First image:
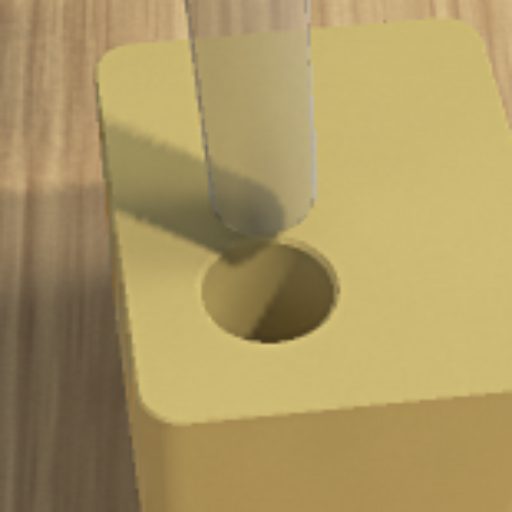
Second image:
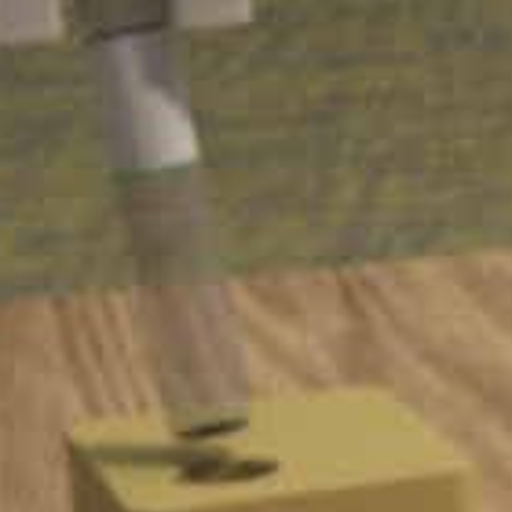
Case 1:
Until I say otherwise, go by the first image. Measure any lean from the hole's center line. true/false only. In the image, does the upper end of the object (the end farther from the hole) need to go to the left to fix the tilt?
false

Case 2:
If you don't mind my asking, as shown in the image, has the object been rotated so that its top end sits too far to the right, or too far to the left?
Its top end sits 6.4° too far to the left.

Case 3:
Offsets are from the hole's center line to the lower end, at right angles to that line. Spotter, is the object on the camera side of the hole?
No

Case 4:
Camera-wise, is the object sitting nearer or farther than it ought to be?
farther

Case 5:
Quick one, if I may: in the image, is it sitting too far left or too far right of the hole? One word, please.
left

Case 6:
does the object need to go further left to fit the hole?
no
